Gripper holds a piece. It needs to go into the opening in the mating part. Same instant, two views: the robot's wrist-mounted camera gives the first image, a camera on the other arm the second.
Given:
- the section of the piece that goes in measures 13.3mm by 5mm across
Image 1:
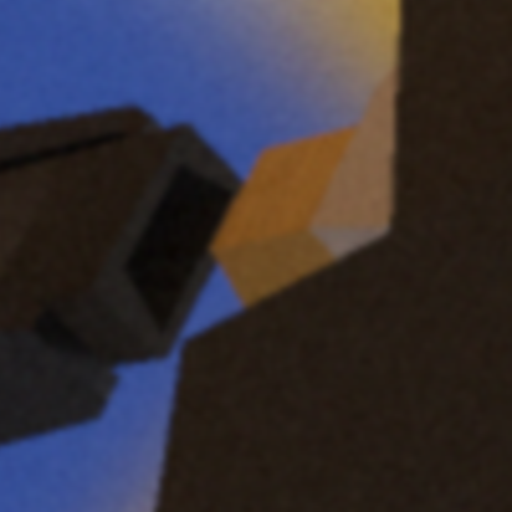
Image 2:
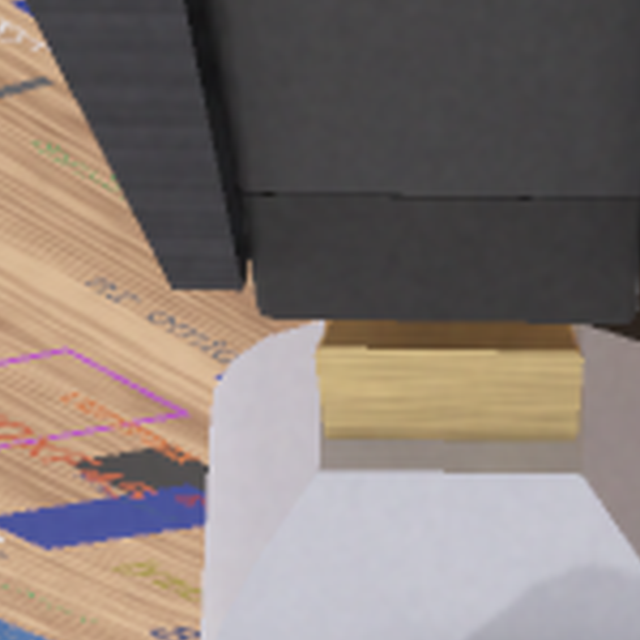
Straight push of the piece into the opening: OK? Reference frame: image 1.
Yes. It's lined up and straight, so push it straight in.
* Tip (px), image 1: (255, 220)
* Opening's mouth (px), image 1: (176, 238)
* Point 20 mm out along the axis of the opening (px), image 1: (366, 195)
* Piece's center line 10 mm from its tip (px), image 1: (353, 198)
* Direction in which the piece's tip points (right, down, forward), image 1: [-0.75, 0.19, 0.64]
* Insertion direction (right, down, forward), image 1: [-0.75, 0.19, 0.64]
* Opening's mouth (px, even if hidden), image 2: (448, 233)
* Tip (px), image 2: (449, 305)
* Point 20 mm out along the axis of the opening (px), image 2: (451, 387)
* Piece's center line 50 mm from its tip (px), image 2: (455, 602)
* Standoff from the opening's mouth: 8.7 mm
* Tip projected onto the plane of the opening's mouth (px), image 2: (448, 233)
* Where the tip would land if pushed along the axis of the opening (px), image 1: (176, 238)
